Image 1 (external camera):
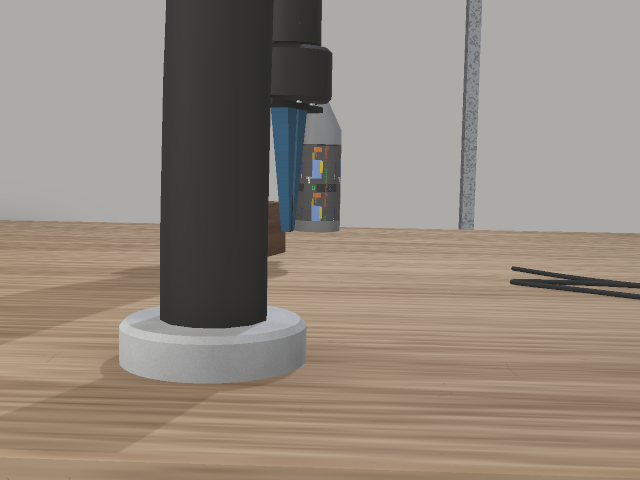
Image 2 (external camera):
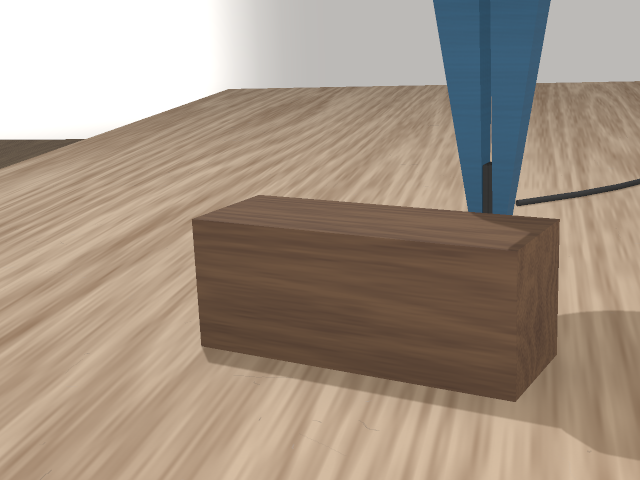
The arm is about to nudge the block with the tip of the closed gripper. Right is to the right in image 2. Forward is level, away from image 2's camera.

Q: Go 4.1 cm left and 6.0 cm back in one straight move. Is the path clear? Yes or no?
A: No
